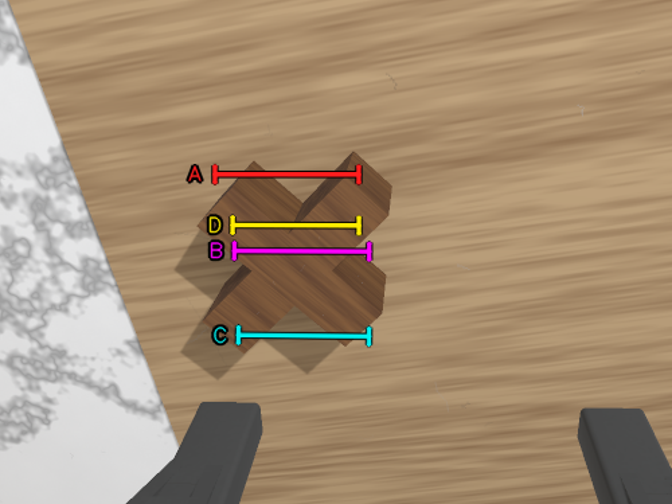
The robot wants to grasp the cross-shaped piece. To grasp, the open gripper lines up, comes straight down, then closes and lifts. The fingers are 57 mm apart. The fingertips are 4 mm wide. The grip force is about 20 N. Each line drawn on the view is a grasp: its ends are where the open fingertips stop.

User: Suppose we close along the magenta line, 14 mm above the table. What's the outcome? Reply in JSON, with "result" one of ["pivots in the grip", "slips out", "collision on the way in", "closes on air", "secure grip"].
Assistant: {"result": "secure grip"}
